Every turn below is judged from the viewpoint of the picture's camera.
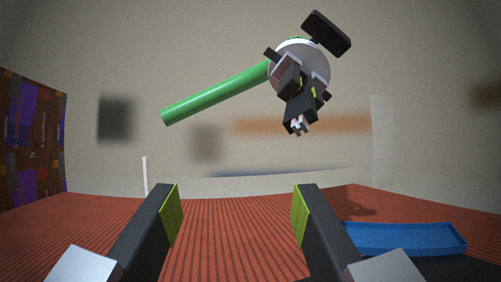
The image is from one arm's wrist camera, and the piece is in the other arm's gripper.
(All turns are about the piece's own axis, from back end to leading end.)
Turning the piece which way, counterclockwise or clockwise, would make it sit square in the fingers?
counterclockwise
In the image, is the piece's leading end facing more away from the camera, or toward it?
toward
